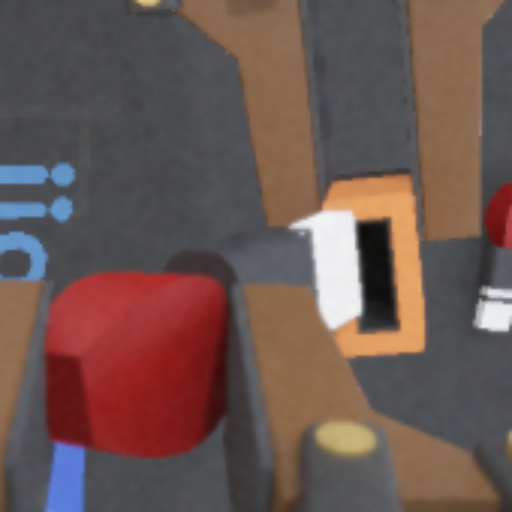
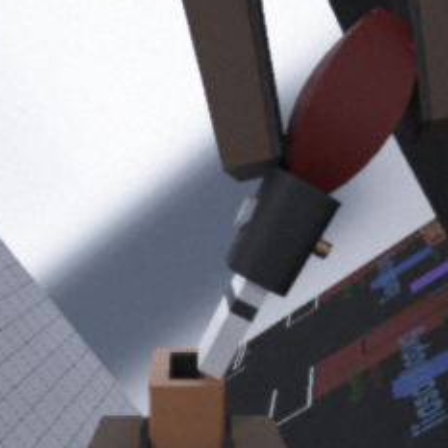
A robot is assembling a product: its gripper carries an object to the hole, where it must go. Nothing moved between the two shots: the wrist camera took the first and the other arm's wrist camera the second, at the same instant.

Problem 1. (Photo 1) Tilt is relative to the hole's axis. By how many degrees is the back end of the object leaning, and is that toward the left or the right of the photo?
26°, toward the left.
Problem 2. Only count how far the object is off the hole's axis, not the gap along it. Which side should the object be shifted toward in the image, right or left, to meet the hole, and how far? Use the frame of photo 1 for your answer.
Right, 3.9 mm
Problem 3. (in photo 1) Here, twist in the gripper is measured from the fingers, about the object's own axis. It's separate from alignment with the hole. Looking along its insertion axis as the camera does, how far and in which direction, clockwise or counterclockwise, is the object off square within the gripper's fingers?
It's 12° counterclockwise off square in the fingers.
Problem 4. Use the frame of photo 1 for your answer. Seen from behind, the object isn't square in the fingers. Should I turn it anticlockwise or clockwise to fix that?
clockwise
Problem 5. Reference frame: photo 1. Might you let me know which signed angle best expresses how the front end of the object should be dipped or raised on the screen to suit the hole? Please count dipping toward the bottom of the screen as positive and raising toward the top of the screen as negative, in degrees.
+4°
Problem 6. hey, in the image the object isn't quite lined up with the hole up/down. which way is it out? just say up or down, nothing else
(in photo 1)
up
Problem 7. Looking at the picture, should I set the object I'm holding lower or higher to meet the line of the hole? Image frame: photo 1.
lower
